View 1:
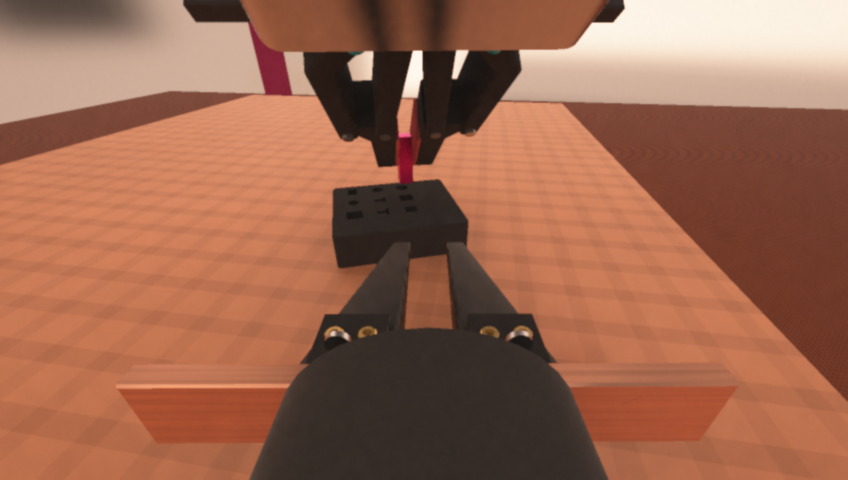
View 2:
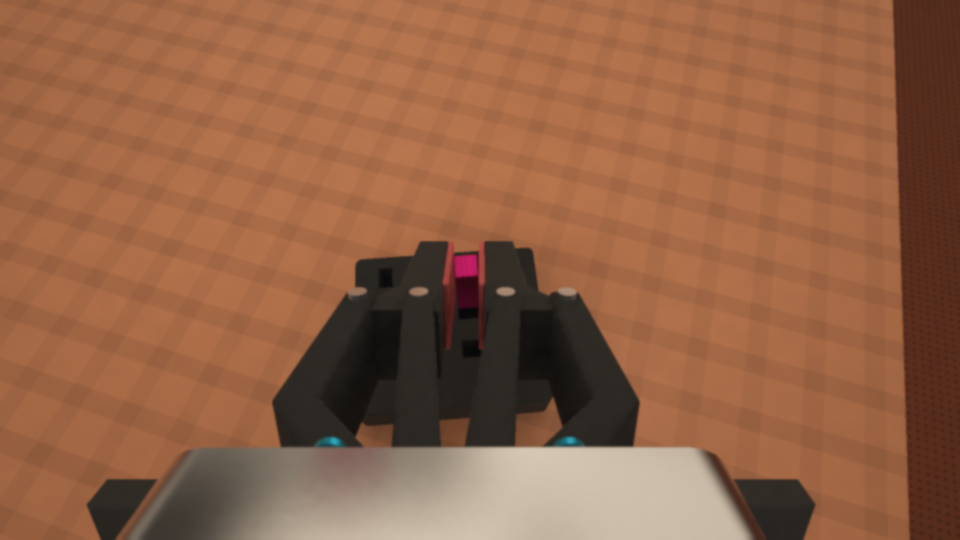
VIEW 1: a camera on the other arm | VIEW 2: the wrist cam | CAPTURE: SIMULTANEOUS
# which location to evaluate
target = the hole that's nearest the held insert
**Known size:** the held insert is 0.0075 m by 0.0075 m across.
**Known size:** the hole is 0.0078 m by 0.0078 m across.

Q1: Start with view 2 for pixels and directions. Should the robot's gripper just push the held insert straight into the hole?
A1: Yes. It's lined up and straight, so guide it straight in.
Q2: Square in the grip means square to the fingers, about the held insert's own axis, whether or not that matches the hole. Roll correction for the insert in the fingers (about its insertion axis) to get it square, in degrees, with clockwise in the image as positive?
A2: 5°
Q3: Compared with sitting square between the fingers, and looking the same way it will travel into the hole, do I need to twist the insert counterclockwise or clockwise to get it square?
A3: clockwise
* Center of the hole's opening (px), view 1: (406, 197)
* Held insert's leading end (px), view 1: (405, 181)
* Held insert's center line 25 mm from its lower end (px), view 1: (403, 137)
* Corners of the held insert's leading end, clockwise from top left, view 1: (398, 179), (410, 178), (413, 183), (400, 184)
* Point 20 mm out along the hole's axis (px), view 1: (405, 164)
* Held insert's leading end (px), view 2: (468, 298)
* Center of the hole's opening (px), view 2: (468, 309)
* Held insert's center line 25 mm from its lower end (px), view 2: (466, 267)
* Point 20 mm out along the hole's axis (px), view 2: (467, 287)
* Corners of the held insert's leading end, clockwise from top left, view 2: (456, 289), (477, 287), (479, 307), (458, 308)
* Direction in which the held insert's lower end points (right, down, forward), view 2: [0.00, 0.43, 0.90]
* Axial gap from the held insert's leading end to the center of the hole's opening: 10.2 mm
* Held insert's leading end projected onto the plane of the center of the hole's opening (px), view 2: (468, 308)
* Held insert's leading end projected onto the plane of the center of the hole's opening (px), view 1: (406, 197)
